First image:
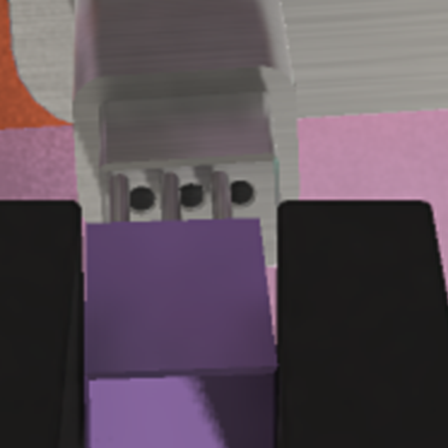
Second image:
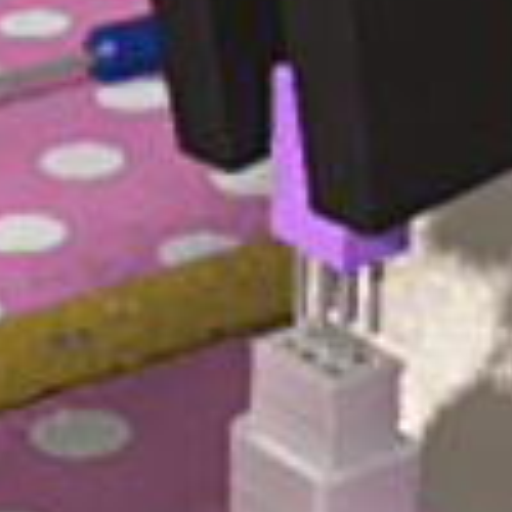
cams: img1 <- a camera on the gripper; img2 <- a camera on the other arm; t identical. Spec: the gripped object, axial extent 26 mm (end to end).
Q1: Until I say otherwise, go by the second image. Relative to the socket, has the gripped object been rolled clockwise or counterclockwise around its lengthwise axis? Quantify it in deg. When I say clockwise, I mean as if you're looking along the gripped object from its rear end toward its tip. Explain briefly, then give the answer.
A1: Across its tip, its midline runs from (318, 330) to (354, 318)
Matched to the socket, that would run from (318, 330) to (354, 317)
So it's rolled about 2° clockwise
Final answer: 2 degrees clockwise

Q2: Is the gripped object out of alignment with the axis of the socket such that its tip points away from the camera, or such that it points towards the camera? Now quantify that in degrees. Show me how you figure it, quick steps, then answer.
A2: If it were straight, the gripped object would be seen about 64° from end-on
It's seen about 64° from end-on
Its rear end leans 64 - 64 = 0°
Final answer: 0 degrees

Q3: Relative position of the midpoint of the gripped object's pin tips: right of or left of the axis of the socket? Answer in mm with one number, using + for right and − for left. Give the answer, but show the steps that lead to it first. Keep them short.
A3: Tip at (336, 324), socket at (327, 349)
Gap along the axis ≈ 1.5 mm
Pushed straight in, it lands at (336, 337)
Its miss has a component of 7.9 px right
Scale that way ≈ 10.3 px/mm
Offset = 7.9 / 10.3 = 0.8 mm
Final answer: 0.8

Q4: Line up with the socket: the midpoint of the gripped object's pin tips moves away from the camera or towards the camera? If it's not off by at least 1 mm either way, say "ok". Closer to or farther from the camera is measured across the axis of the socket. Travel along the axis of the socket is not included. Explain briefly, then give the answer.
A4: The second image: tip at (336, 324), socket at (327, 349)
The first image: tip at (169, 202), socket at (191, 218)
Let g be the gap along the axis, d the offset away from the second image's camera, and s the offset to the right in the second image
s ≈ 0.8 mm
In the second image it looks 2.5 mm out along the axis: 0.89 g + 0.45 d = 2.5
In the first image it looks -1.2 mm out along the axis: 0.52 g - 0.56 d - 0.64 s = -1.2
Solving: g = 1.5 mm, d = 2.6 mm
Final answer: towards
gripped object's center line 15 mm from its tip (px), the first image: (176, 326)
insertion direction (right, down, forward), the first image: [-0.05, -0.29, 0.96]
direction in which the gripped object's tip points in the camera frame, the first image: [-0.05, -0.29, 0.96]
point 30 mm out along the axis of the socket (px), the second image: (338, 53)
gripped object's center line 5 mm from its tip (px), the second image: (338, 277)
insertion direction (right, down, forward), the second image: [0.06, 0.82, 0.57]
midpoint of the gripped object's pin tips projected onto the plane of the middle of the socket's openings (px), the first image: (169, 192)
